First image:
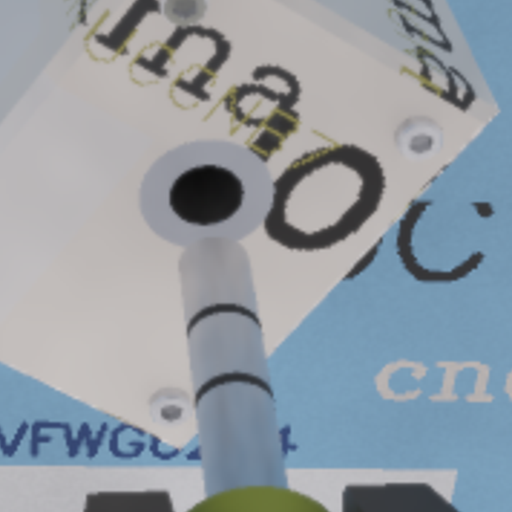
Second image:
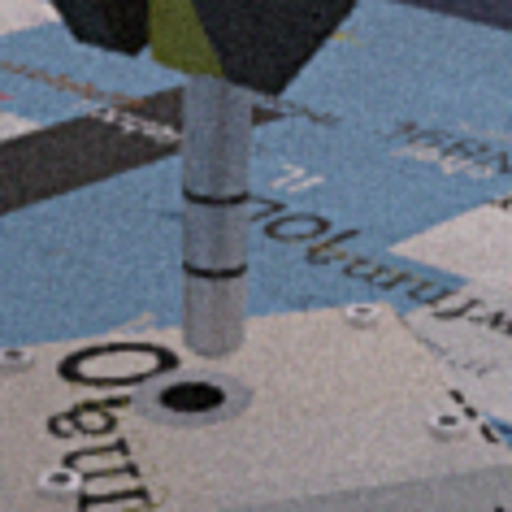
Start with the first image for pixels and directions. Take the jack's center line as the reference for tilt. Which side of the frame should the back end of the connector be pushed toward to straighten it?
Right
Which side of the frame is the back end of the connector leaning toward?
Left
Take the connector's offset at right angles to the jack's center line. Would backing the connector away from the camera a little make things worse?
Yes
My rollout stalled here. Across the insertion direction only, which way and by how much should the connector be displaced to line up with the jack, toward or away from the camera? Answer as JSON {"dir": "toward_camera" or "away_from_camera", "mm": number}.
{"dir": "toward_camera", "mm": 4}
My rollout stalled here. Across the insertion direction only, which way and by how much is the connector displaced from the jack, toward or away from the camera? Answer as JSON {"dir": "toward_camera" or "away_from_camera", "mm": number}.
{"dir": "away_from_camera", "mm": 4}
